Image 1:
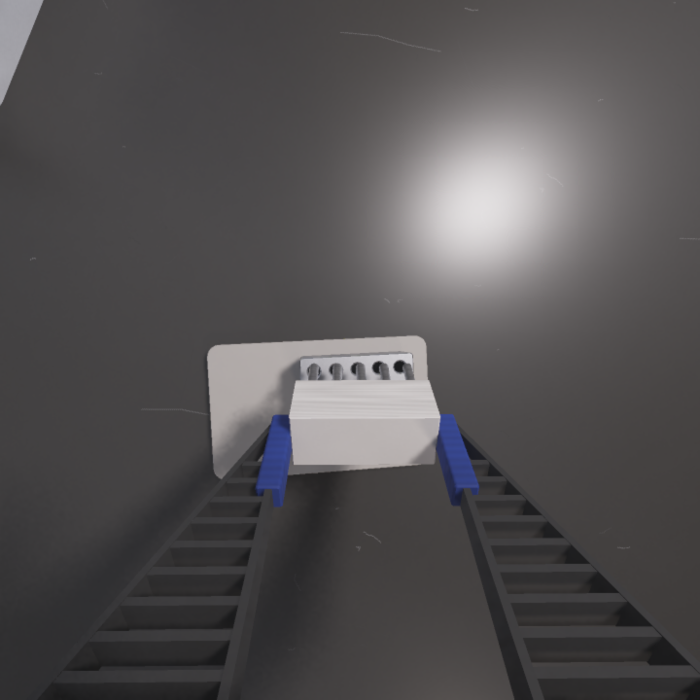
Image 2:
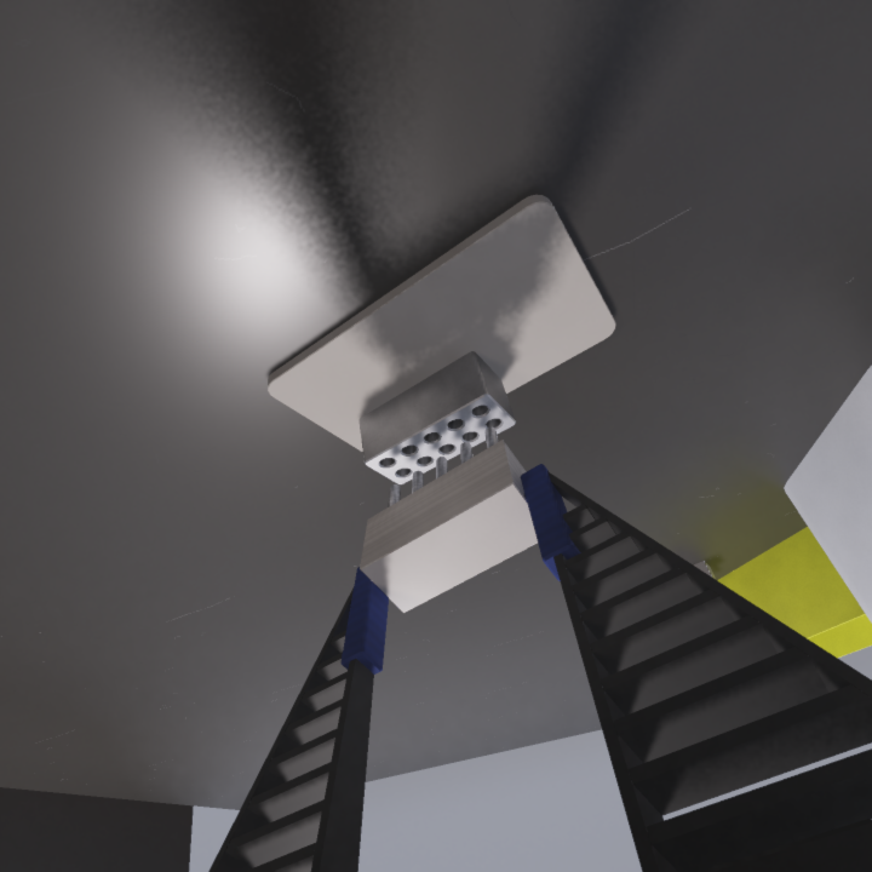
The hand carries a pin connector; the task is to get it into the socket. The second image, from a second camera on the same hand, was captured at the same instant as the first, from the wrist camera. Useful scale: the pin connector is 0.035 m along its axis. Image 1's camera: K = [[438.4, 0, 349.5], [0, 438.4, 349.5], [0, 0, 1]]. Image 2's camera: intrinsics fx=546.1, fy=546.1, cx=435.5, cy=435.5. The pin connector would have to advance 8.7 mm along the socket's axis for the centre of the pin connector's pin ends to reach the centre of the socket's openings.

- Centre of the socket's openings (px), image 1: (358, 380)
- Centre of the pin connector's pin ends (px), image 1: (360, 376)
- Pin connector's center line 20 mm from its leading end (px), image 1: (362, 410)
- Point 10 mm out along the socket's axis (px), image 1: (361, 382)
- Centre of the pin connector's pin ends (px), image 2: (449, 471)
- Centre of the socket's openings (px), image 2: (439, 444)
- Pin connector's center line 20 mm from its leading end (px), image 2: (452, 513)
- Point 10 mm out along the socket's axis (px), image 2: (446, 472)
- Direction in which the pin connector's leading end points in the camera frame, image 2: [-0.01, -0.47, 0.88]
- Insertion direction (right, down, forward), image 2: [-0.18, -0.79, 0.59]
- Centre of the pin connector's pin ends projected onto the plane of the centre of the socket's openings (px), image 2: (443, 446)
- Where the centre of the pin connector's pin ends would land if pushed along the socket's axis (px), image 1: (357, 374)
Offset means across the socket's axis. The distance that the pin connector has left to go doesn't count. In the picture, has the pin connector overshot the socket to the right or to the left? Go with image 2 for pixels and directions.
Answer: It has overshot to the right.
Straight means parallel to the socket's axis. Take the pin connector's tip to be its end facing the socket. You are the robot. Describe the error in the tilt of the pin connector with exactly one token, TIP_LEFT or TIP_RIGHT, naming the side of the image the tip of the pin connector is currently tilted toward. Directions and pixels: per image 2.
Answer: TIP_RIGHT
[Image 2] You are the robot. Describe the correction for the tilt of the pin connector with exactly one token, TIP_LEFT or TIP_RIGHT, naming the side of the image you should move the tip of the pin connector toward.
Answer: TIP_LEFT
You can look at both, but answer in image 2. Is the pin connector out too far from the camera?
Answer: Yes
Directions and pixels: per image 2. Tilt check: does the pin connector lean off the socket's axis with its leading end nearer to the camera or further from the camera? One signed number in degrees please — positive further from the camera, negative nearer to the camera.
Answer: +26
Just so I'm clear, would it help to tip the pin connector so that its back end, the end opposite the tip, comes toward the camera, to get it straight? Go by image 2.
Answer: No
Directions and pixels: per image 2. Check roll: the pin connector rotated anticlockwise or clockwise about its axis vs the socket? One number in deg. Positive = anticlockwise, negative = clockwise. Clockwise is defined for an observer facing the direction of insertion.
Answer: -1
